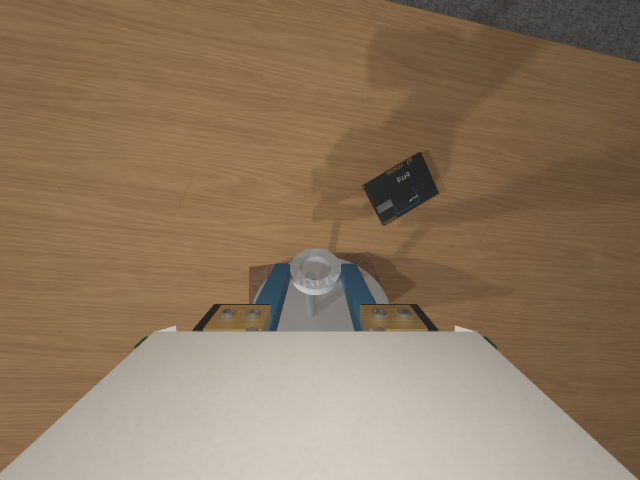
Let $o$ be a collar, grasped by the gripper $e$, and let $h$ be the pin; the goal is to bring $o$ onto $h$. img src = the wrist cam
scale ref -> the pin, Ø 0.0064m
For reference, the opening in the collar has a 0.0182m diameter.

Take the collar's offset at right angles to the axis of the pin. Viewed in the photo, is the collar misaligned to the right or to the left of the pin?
Right
